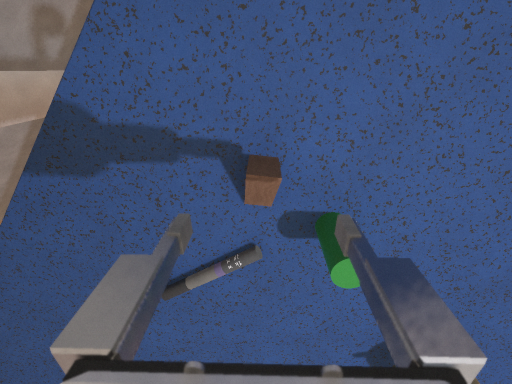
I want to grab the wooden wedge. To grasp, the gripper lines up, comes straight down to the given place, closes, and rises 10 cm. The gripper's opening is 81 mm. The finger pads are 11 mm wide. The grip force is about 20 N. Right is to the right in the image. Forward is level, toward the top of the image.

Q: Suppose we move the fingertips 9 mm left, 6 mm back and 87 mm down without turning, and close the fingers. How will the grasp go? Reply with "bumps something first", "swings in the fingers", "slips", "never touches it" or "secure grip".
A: secure grip
